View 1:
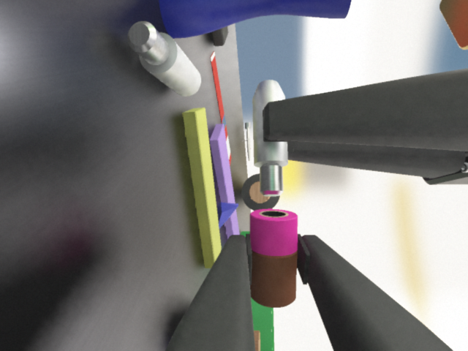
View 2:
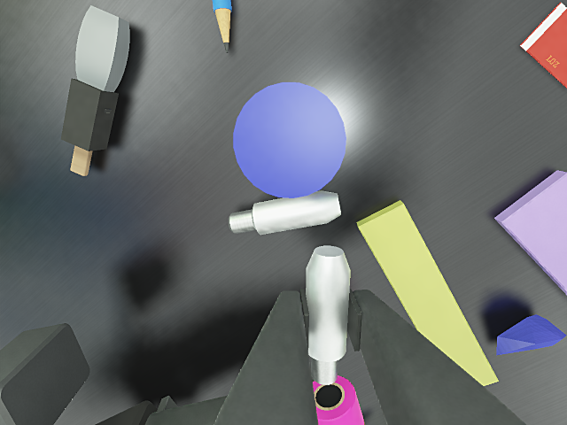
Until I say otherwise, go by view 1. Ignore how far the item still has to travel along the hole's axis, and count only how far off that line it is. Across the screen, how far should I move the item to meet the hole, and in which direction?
0.9 mm to the right
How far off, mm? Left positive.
0.9 mm
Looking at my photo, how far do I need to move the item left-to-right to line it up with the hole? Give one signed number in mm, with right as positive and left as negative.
+0.9 mm
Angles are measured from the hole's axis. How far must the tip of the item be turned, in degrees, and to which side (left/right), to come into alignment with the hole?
3 degrees, left
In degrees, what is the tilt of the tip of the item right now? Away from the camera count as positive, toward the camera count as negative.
-16°
